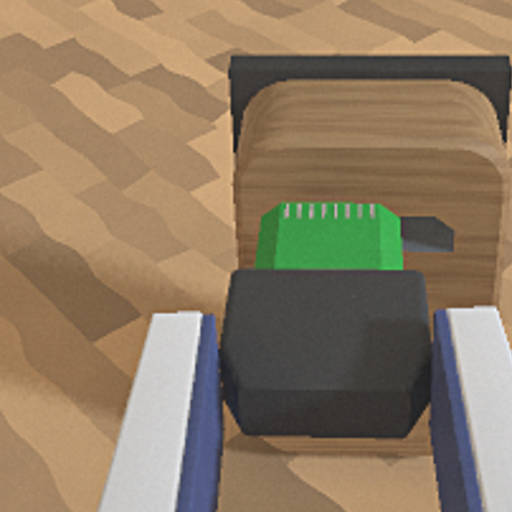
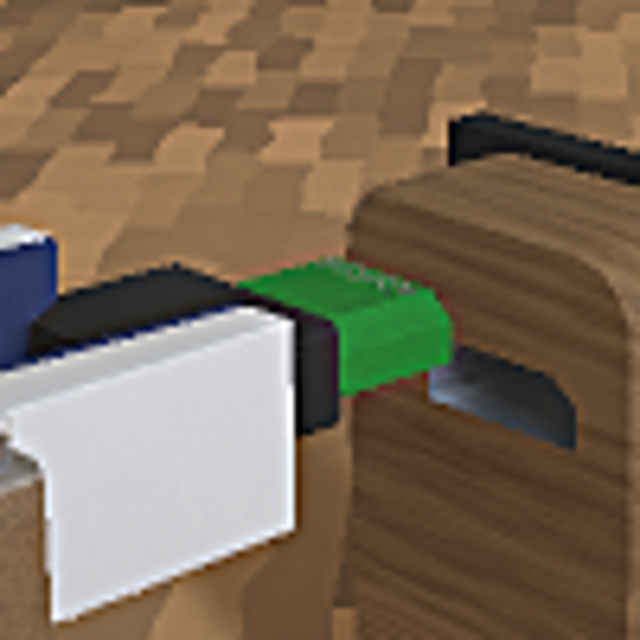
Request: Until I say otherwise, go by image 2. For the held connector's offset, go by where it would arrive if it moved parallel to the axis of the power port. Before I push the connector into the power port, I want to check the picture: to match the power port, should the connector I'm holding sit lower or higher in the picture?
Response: lower
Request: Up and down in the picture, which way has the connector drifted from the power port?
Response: Up
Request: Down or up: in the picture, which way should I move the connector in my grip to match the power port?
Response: down
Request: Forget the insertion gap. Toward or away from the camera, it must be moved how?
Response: Toward the camera
